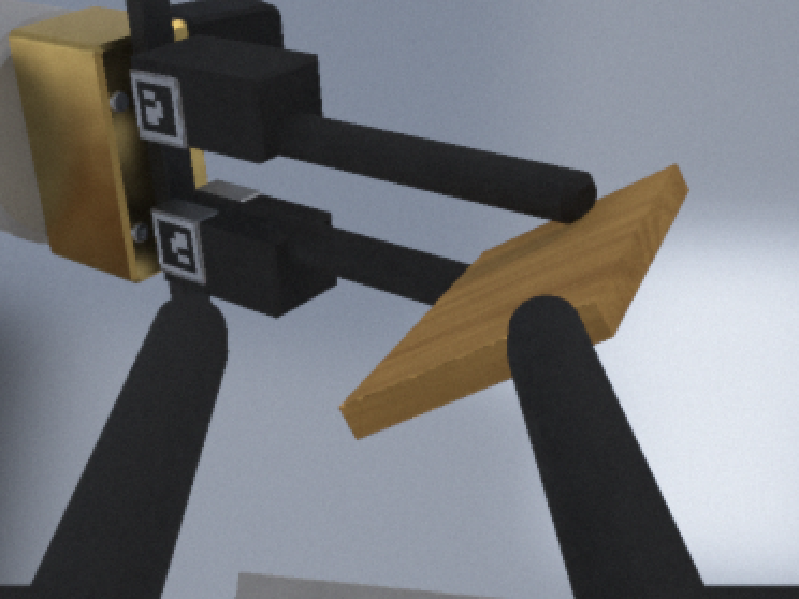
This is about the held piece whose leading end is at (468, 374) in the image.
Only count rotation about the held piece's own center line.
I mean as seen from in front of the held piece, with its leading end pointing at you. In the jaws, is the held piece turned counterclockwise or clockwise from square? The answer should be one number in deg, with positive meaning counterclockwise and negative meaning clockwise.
29.0
